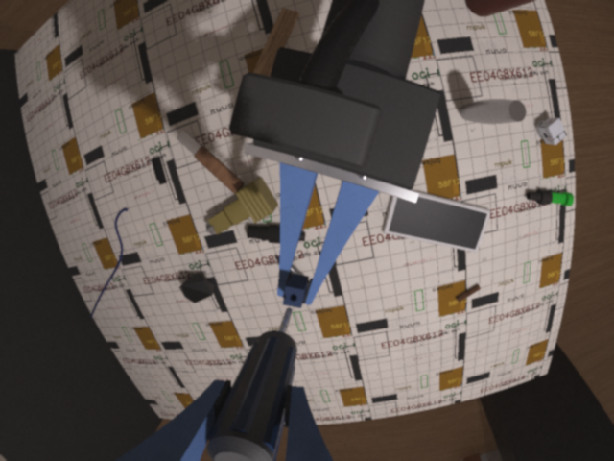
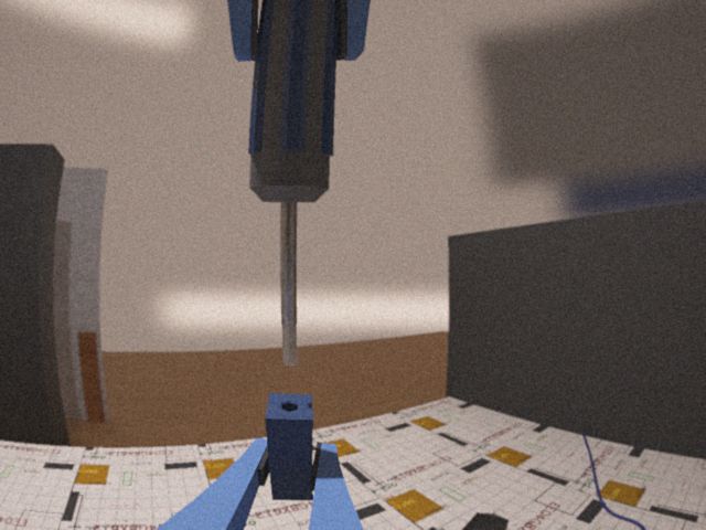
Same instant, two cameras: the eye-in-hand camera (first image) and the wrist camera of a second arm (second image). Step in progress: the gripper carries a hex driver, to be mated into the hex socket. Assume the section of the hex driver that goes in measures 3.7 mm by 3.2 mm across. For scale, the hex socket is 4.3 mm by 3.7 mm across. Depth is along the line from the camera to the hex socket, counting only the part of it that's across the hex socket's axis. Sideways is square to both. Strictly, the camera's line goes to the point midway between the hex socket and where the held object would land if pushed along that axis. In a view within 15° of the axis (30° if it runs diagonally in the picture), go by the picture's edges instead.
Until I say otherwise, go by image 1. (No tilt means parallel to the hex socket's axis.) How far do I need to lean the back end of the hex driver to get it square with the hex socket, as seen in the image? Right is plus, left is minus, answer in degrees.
-2°

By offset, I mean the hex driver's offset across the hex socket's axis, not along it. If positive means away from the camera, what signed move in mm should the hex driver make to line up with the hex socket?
-3.9 mm

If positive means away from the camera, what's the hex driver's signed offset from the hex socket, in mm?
+3.9 mm
